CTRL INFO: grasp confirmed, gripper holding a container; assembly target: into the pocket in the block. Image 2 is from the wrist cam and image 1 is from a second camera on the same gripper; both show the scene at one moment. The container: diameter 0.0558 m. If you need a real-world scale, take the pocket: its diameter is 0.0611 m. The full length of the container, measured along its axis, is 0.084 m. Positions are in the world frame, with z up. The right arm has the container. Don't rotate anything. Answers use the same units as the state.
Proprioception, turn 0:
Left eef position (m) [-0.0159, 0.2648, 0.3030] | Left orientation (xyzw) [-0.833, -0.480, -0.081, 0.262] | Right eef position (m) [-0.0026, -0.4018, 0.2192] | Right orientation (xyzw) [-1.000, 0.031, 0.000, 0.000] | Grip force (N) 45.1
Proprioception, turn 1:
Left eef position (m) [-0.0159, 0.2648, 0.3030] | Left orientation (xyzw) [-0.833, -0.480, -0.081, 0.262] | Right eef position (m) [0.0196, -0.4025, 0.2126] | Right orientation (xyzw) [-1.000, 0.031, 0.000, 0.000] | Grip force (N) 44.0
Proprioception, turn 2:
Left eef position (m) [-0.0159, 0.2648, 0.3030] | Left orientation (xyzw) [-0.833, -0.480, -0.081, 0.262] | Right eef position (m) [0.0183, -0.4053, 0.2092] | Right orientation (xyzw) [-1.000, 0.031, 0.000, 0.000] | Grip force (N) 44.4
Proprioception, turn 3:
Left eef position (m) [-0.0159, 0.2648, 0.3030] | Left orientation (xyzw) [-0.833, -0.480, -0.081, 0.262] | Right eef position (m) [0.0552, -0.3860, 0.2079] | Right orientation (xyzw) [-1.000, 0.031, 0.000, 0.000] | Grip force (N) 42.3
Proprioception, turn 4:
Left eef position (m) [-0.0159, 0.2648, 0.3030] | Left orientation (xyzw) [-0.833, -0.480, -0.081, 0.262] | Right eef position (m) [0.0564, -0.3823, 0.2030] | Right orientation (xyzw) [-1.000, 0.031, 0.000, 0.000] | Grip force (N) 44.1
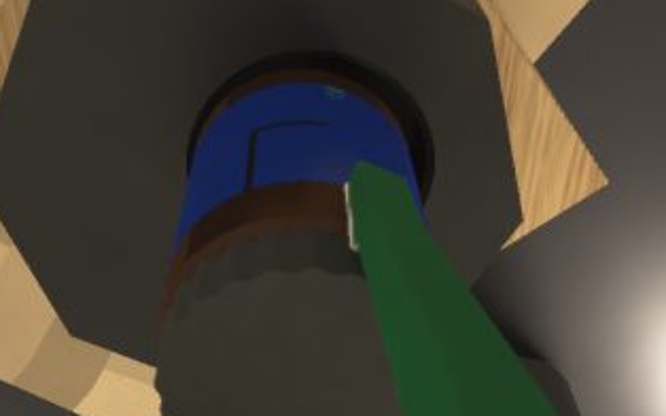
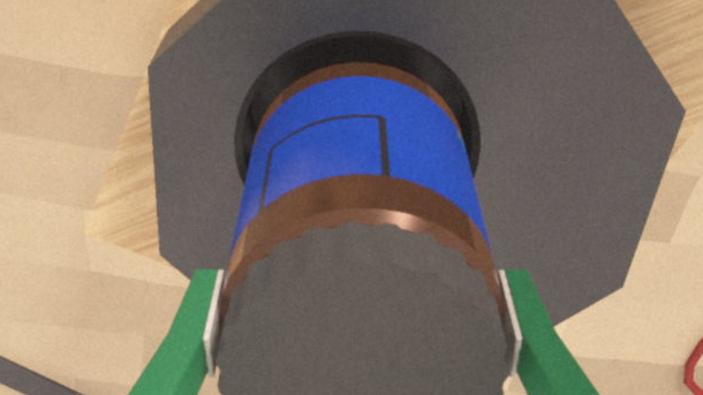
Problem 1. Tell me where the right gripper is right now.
[0.0564, -0.3823, 0.2030]
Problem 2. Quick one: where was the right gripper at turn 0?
[-0.0026, -0.4018, 0.2192]
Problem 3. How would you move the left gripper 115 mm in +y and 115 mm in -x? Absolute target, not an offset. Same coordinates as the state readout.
[-0.1309, 0.3798, 0.3030]
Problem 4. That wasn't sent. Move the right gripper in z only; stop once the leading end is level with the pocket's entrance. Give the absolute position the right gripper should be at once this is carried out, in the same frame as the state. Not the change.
[0.0564, -0.3823, 0.2028]
